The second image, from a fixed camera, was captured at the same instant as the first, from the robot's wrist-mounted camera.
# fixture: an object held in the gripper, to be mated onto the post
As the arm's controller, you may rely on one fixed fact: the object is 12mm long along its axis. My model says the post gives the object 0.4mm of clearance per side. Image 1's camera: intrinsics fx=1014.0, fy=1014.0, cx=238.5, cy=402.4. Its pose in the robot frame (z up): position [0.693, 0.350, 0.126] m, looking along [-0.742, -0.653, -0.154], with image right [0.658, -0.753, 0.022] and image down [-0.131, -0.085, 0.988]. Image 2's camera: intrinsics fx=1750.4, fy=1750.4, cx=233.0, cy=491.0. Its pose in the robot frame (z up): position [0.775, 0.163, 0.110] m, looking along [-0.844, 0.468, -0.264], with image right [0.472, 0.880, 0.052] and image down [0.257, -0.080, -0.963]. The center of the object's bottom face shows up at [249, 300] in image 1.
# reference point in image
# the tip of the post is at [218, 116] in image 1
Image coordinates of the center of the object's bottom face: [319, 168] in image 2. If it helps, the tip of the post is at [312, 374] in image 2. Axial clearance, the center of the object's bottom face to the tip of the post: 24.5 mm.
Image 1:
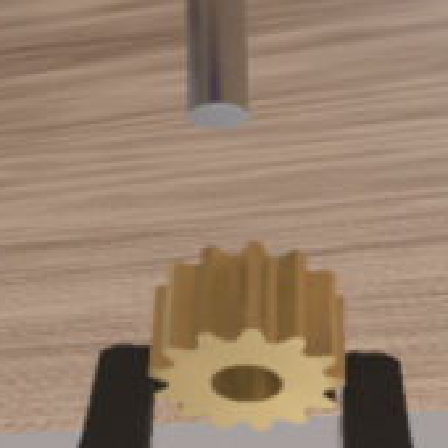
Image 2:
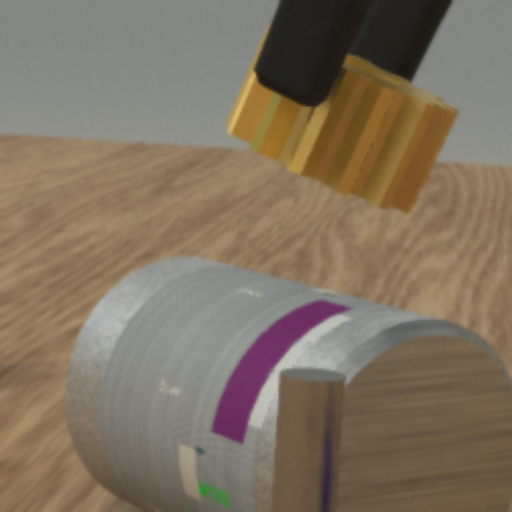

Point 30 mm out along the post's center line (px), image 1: [222, 344]
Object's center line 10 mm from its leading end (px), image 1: [247, 368]
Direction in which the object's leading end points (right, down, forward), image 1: [0.03, -0.87, 0.49]
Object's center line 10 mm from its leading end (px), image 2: [356, 85]
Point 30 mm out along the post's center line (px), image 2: [329, 117]
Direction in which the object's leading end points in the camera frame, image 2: [-0.40, 0.86, 0.32]
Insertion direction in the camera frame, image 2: [-0.05, 0.96, 0.26]
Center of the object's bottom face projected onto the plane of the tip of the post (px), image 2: [305, 379]
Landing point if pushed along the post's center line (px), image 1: [244, 115]
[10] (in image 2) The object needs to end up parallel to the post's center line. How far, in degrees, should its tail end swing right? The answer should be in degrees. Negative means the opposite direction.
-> -21
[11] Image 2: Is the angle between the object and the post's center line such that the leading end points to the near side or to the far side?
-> Far side
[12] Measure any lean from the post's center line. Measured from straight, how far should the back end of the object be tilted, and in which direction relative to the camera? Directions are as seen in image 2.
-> 4°, away from the camera
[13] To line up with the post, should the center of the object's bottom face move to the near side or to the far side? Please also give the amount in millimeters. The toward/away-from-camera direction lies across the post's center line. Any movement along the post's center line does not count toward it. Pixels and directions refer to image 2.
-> Far side, 3.3 mm
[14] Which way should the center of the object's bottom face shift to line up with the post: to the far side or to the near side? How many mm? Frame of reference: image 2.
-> Far side, 3.3 mm
